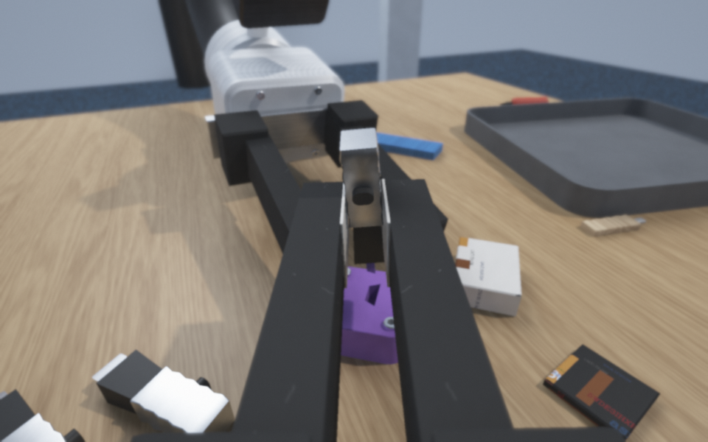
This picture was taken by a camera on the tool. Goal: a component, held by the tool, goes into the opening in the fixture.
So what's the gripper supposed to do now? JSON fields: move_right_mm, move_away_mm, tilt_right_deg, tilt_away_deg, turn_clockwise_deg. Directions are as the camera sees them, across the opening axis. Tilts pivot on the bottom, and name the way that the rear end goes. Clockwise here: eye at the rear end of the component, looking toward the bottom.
{"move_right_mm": 0.8, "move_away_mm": 2.2, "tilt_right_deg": 5, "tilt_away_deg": 6, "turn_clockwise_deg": 13}
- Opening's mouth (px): [372, 293]
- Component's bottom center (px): [370, 263]
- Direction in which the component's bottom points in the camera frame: [0.10, 0.79, 0.60]
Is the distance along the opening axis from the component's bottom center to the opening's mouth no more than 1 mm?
No
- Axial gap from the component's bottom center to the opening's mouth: 17.0 mm
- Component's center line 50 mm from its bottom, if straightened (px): [372, 135]
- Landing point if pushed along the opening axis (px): [370, 297]
